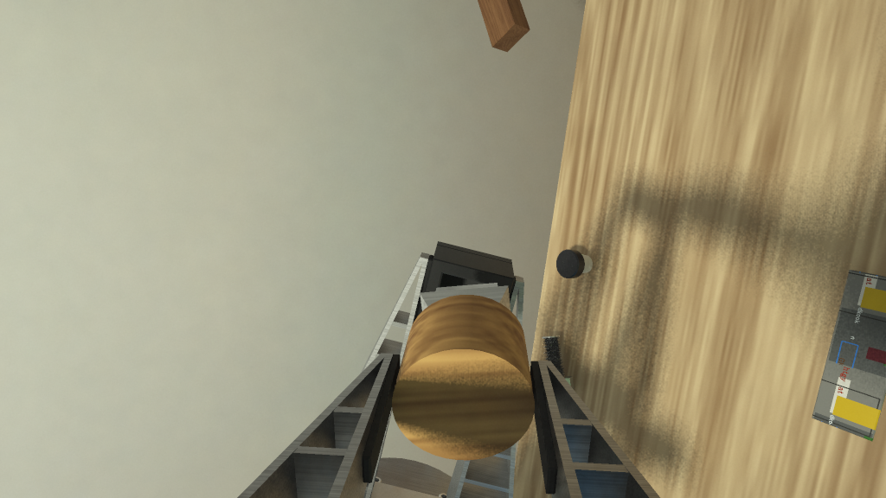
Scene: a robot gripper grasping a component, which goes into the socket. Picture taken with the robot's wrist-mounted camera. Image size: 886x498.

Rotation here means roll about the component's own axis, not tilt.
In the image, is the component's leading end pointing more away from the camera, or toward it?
away
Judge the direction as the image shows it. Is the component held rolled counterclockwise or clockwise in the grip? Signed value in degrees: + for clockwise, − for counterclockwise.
-7.5
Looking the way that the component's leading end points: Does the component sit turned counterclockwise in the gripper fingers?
yes
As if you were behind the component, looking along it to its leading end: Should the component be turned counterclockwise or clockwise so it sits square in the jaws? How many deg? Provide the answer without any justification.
clockwise, 7.5°
